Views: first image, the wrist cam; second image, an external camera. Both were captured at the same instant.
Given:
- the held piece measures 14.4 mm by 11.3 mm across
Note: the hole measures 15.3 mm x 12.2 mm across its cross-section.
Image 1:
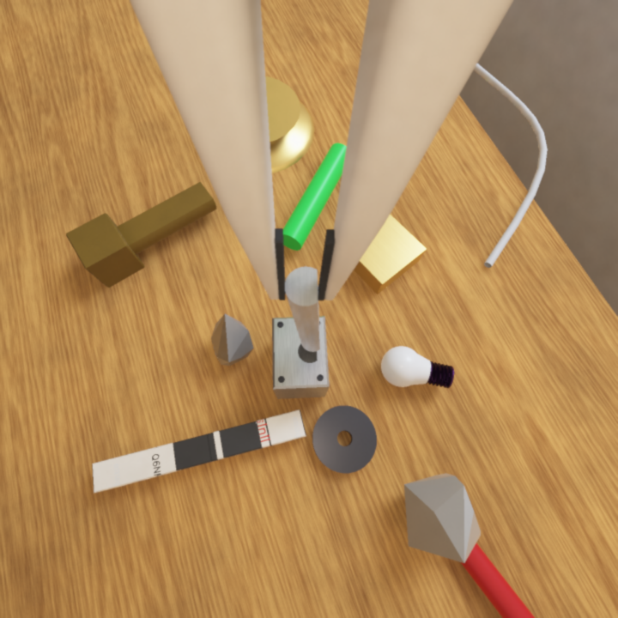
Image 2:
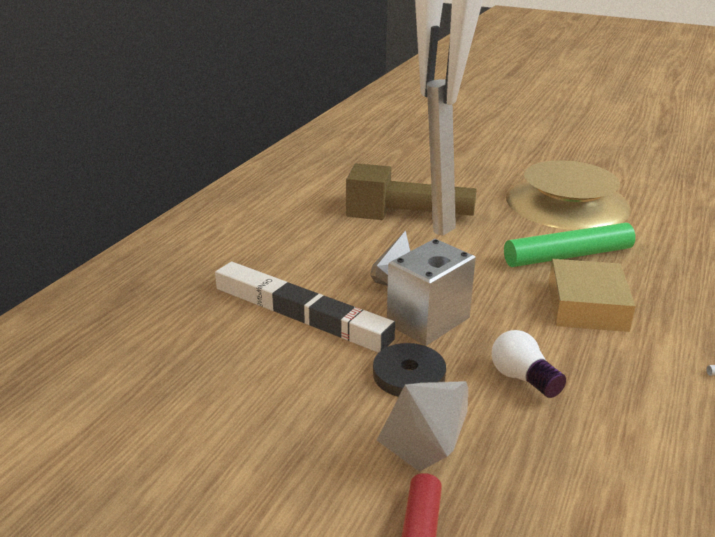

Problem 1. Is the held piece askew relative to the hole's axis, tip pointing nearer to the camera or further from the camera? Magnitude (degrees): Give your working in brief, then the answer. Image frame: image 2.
If it were straight, the held piece would be seen about 63° from end-on
It's seen about 61° from end-on
Its top leans 63 - 61 = 2° nearer to the camera, so its tip points further from the camera
=> 2 degrees further

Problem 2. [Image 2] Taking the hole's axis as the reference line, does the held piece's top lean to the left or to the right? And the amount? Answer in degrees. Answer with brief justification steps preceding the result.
Tip at (444, 229)
50 mm back along its center line: (442, 156)
If it were straight, that would be at (450, 155)
The difference has a component of 7.8 px to the left
At about 1.68 px/mm, that's 7.8 / 1.68 = 4.6 mm
Its top leans asin(4.6 / 50) = 5° that way, so its tip points to the right
=> 5 degrees left

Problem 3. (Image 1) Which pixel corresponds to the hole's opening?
(309, 351)

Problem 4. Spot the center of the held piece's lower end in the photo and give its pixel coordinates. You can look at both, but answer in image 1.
(312, 339)

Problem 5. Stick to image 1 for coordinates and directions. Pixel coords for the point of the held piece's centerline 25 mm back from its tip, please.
(311, 330)

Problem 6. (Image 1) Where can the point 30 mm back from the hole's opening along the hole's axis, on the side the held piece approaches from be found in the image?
(310, 338)

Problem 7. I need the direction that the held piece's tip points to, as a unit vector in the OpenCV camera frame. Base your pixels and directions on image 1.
[0.04, 0.27, 0.96]

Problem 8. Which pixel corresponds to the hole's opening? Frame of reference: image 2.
(439, 261)

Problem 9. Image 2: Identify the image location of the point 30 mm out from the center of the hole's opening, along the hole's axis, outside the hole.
(442, 220)

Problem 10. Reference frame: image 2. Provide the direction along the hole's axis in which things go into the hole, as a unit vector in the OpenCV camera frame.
[-0.01, 0.86, 0.50]

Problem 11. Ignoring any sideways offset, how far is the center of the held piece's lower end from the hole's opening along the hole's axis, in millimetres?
23.5 mm

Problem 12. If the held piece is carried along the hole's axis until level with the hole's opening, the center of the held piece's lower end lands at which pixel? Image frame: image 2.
(442, 262)

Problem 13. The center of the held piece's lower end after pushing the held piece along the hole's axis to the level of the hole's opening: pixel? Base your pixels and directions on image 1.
(311, 349)
